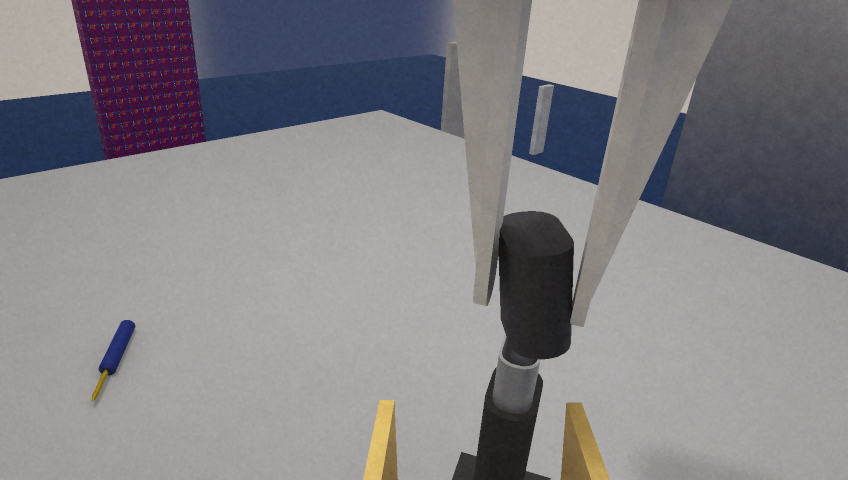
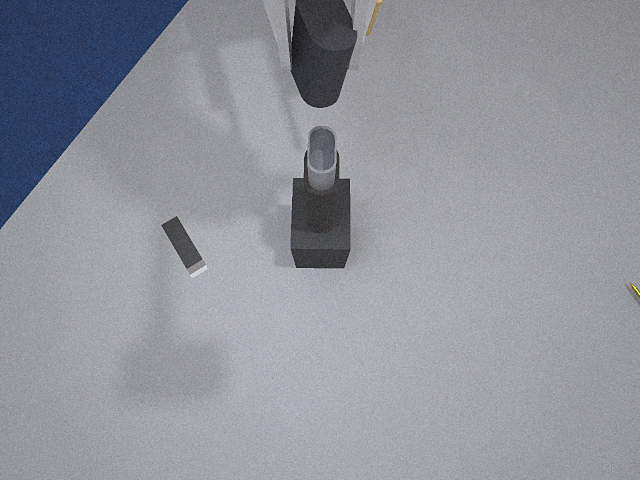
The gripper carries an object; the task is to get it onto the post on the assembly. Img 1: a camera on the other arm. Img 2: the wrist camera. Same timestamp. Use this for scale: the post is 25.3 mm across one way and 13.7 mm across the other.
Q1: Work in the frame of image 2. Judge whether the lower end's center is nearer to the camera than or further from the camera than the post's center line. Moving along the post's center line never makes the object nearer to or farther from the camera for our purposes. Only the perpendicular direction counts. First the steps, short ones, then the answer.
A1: Image 2: lower end at (314, 79), post at (322, 149)
Image 1: lower end at (534, 329), post at (522, 345)
Let g be the gap along the axis, d the offset away from image 2's camera, and s the offset to the right in image 2
s ≈ -3.4 mm
In image 2 it looks 29.1 mm out along the axis: 0.5 g + 0.87 d + 0.02 s = 29.1
In image 1 it looks 5.2 mm out along the axis: 0.8 g - 0.6 d + 0.02 s = 5.2
Solving: g = 22.2 mm, d = 20.8 mm
So: Further

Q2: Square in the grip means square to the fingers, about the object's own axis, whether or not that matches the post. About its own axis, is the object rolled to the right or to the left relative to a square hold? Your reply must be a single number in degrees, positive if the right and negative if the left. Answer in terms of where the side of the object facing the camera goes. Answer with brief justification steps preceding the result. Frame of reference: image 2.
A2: Across its lower end, its midline runs from (295, 83) to (332, 75)
Square in the fingers, that would run from (294, 77) to (334, 81)
So it's rolled about 21° to the right
So: 21

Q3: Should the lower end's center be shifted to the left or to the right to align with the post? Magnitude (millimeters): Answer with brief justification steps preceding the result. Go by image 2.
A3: Lower end at (314, 79), post at (322, 149)
Gap along the axis ≈ 22.2 mm
Pushed straight on, it lands at (314, 111)
Its miss has a component of 7.0 px to the left
Scale that way ≈ 2.07 px/mm
Offset = 7.0 / 2.07 = 3.4 mm
So: 3.4 mm right

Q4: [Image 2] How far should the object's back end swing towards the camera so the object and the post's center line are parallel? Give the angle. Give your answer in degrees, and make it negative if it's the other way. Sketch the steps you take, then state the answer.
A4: If it were straight, the object would be seen about 39° from end-on
It's seen about 40° from end-on
Its back end leans 40 - 39 = 1° further from the camera, so its lower end points nearer to the camera
So: 1

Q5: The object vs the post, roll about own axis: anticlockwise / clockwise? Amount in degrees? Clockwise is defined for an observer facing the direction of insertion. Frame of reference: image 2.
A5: 22° anticlockwise

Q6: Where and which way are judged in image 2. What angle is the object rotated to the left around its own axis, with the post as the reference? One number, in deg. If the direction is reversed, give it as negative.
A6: -22

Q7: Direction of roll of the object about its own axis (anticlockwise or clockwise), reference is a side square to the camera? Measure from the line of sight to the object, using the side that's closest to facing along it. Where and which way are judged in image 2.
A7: Anticlockwise

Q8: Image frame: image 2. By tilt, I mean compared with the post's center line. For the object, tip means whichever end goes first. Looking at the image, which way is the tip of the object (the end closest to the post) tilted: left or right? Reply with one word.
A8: left

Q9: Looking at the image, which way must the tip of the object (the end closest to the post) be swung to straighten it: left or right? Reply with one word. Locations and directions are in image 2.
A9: right
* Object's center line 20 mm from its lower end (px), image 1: (533, 269)
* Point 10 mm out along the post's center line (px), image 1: (526, 321)
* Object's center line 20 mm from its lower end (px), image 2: (321, 43)
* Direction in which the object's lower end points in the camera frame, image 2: [-0.15, 0.27, 0.95]
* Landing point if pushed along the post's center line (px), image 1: (523, 387)

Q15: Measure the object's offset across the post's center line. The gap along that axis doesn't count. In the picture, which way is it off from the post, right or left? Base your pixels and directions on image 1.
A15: right

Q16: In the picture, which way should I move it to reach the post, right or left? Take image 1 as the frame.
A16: left
